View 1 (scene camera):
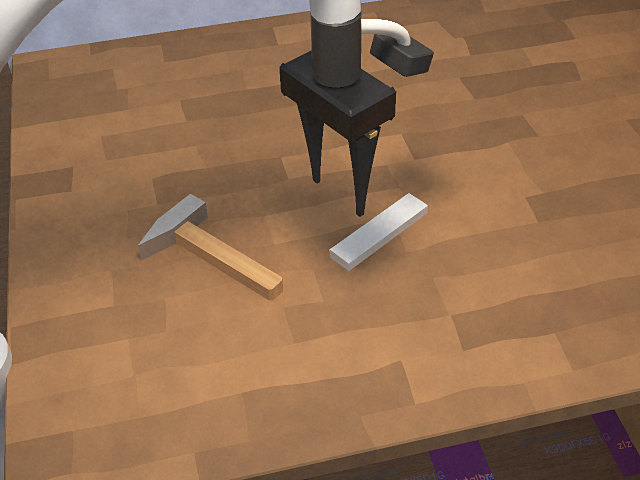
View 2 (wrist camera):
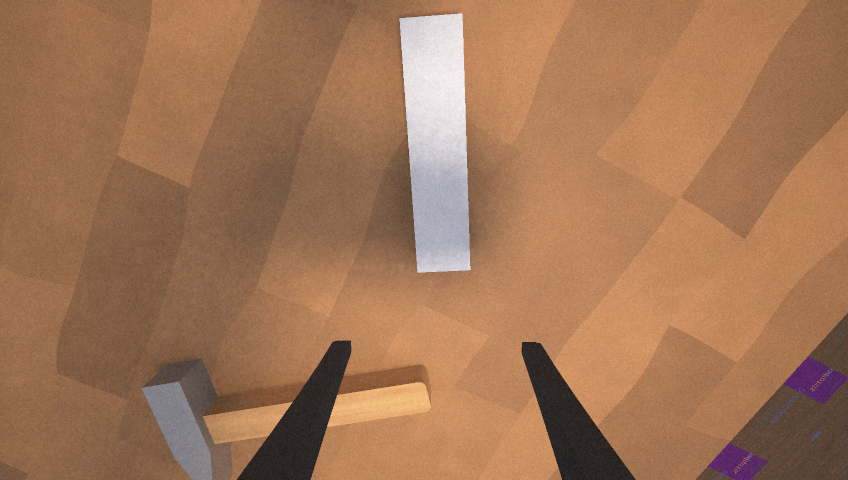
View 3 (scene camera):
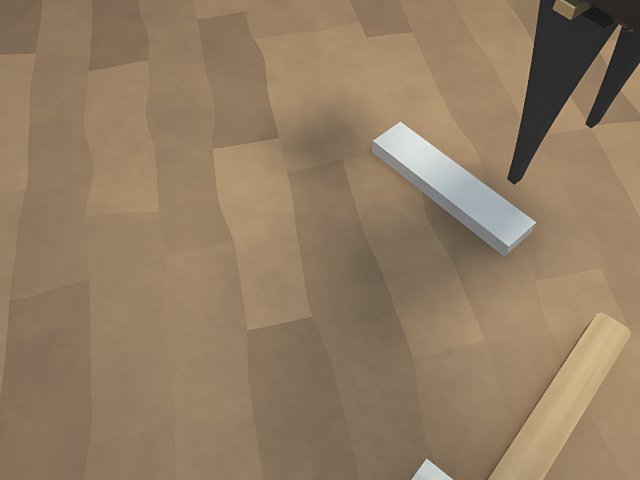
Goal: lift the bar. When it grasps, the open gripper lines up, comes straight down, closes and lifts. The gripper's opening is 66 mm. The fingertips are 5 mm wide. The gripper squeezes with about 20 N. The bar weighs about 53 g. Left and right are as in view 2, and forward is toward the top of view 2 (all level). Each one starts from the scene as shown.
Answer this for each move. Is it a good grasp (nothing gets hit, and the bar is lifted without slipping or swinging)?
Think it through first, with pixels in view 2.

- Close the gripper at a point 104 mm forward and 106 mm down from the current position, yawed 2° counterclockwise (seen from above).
Open fingertips: (379, 87) and (495, 81)
Their height above the table: -4 mm
Way in: a finger hits the table at (496, 76).
Answer: No.

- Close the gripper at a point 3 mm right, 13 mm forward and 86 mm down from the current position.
Open fingertips: (385, 246) and (497, 246)
Their height above the table: 16 mm
Way in: clear.
Between the pads: nothing. They close 3 mm short of it.
Answer: No.

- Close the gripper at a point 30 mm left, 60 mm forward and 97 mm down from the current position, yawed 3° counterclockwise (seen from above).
Open fingertips: (328, 166) and (441, 159)
Their height above the table: 5 mm
Way in: a finger hits the bar at (441, 156).
Answer: No.

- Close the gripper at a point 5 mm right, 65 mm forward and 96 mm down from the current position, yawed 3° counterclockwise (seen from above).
Open fingertips: (388, 158) and (503, 151)
Their height above the table: 6 mm
Way in: clear.
The fingers overlap it by 7 mm from their tips.
Width at the pads: 31 mm
Once gripped, the pads press on it head-on.
Weight: about 53 g
Center of mass: (437, 154), 1 mm horizontally from the middle of where it's gripped
The pads can hold that.
Answer: Yes.

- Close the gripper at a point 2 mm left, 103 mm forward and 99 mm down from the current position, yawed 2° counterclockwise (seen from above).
Open fingertips: (374, 88) and (493, 82)
Their height above the table: 3 mm
Way in: clear.
The fingers overlap it by 11 mm from their tips.
Width at the pads: 31 mm
Once gripped, the pads press on it head-on.
Weight: about 53 g
Center of mass: (437, 154), 37 mm horizontally from the middle of where it's gripped
The pads can hold that.
Answer: Yes.

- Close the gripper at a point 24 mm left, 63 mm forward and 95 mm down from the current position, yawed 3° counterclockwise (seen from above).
Open fingertips: (337, 162) and (452, 155)
Their height above the table: 7 mm
Way in: a finger hits the bar at (452, 152).
Answer: No.
